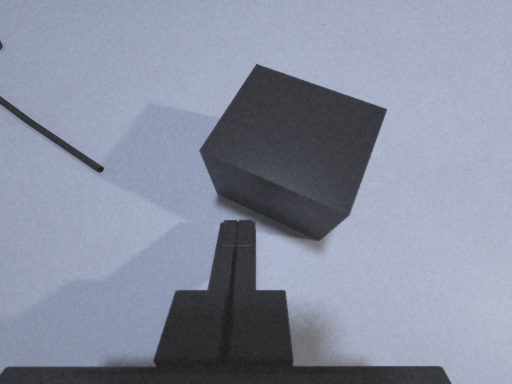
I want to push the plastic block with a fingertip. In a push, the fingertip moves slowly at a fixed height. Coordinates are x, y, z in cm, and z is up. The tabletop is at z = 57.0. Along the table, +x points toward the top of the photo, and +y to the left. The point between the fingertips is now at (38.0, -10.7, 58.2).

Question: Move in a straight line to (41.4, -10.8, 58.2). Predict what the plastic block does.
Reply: It slides, and turns clockwise by about 25° (seen from above).

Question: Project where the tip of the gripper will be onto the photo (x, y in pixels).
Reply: (241, 175)

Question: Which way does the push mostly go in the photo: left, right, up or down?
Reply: up

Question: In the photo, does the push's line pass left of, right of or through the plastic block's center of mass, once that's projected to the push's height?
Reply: Left of it
